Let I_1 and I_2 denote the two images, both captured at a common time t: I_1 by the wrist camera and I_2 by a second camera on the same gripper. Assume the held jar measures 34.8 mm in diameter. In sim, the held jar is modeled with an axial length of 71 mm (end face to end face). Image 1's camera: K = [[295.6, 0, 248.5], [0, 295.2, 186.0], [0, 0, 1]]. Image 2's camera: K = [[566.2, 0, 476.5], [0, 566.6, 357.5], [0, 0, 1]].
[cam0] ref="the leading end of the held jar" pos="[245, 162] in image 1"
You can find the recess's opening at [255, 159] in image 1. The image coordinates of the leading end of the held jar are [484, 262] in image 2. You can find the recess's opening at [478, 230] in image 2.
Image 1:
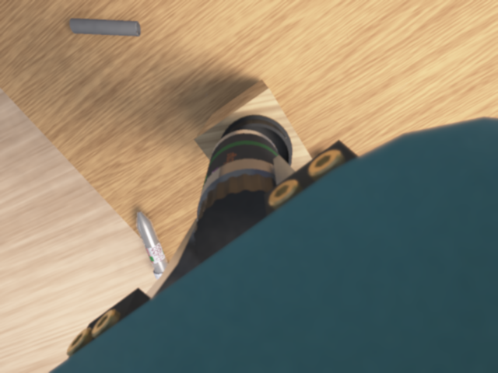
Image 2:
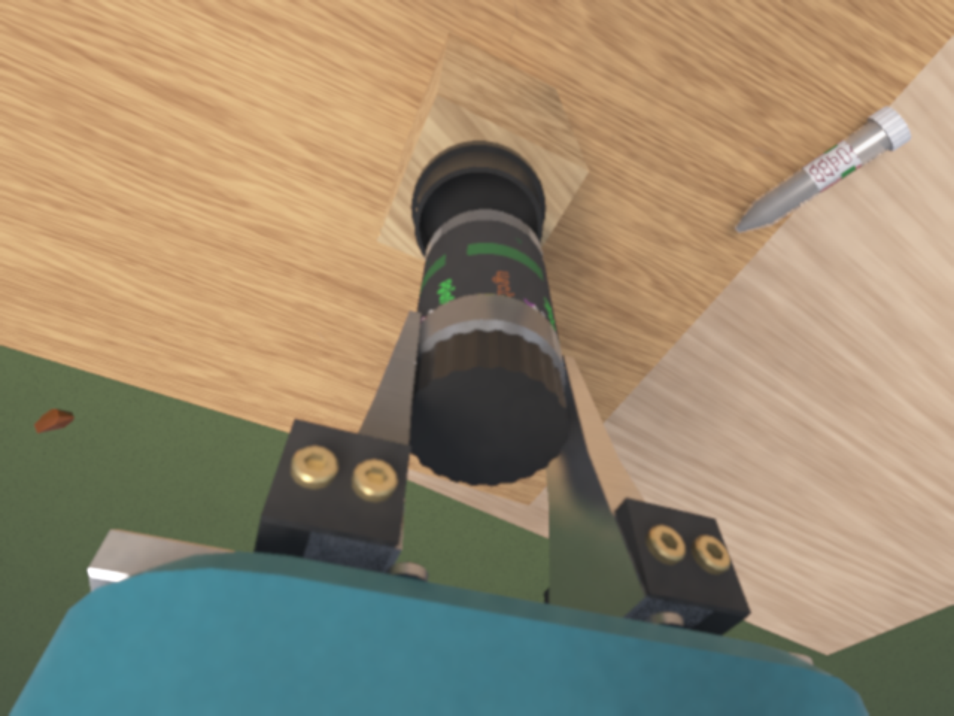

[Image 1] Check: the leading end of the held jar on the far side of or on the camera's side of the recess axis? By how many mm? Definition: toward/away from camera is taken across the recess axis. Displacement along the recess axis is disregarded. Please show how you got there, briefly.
Image 1: leading end at [245, 162], recess at [255, 159]
Image 2: leading end at [484, 262], recess at [478, 230]
Let g be the gap along the axis, d the offset away from image 1's camera, and s the offset to the right in image 1
s ≈ -5.7 mm
In image 1 it looks 1.2 mm out along the axis: 0.3 g + 0.95 d + 0.06 s = 1.2
In image 2 it looks 9.4 mm out along the axis: 0.45 g - 0.46 d - 0.76 s = 9.4
Solving: g = 9.8 mm, d = -1.5 mm
Answer: Camera's side, 1.5 mm

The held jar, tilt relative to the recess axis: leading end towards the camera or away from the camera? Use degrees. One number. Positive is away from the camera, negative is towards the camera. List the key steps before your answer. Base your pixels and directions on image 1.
If it were straight, the held jar would be seen about 18° from end-on
It's seen about 19° from end-on
Its tail end leans 19 - 18 = 1° away from the camera, so its leading end points towards the camera
Answer: -1

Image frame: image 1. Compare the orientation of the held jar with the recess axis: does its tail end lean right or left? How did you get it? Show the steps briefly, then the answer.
Leading end at [245, 162]
50 mm back along its center line: [248, 208]
If it were straight, that would be at [243, 206]
The difference has a component of 5.0 px right
At about 2.81 px/mm, that's 5.0 / 2.81 = 1.8 mm
Its tail end leans asin(1.8 / 50) = 2° that way, so its leading end points left
Answer: Right

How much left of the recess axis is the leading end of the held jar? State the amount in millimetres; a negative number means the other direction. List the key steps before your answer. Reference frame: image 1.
Leading end at [245, 162], recess at [255, 159]
Gap along the axis ≈ 9.7 mm
Pushed straight in, it lands at [245, 157]
Its miss has a component of 10.5 px left
Scale that way ≈ 1.84 px/mm
Offset = 10.5 / 1.84 = 5.7 mm
Answer: 5.7
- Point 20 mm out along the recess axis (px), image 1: [256, 172]
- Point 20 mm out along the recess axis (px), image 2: [478, 263]
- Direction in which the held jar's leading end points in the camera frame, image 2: [0.01, -0.61, 0.79]
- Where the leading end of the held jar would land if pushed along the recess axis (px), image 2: [484, 246]
